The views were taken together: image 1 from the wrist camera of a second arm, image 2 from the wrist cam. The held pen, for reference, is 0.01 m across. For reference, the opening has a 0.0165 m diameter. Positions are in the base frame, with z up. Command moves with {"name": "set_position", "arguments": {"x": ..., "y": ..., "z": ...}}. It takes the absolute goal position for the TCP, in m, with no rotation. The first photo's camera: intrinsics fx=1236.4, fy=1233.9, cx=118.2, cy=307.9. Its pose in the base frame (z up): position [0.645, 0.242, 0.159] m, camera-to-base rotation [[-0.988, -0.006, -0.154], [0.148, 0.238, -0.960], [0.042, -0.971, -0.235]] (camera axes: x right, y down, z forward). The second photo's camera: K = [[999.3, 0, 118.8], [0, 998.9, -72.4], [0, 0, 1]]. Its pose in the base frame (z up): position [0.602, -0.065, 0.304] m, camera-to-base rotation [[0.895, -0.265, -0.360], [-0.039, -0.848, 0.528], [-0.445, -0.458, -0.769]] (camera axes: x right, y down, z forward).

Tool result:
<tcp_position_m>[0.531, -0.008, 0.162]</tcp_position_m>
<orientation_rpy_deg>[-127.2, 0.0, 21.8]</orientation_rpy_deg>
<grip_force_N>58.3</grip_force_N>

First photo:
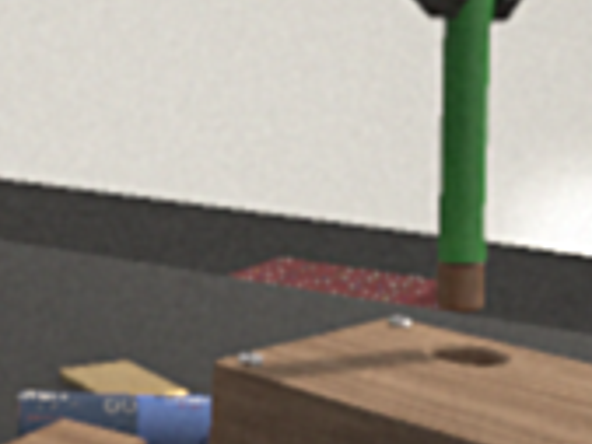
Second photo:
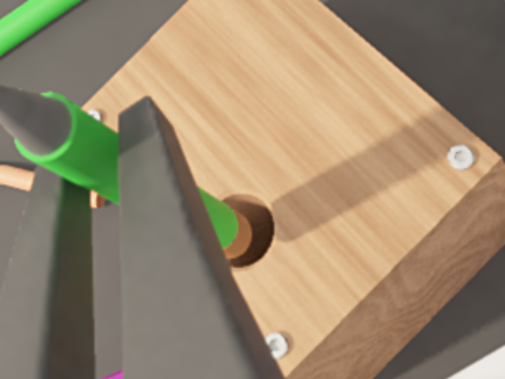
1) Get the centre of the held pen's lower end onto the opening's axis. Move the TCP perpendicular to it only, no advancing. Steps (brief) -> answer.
Now at [0.531, -0.008, 0.162]
Move by [-0.001, 0.004, 0.000]
x: 0.531 - 0.001 = 0.530
y: -0.008 + 0.004 = -0.004
z: 0.162 + 0.000 = 0.162
=> {"name": "set_position", "arguments": {"x": 0.530, "y": -0.004, "z": 0.162}}
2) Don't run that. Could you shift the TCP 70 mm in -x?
{"name": "set_position", "arguments": {"x": 0.461, "y": -0.008, "z": 0.162}}
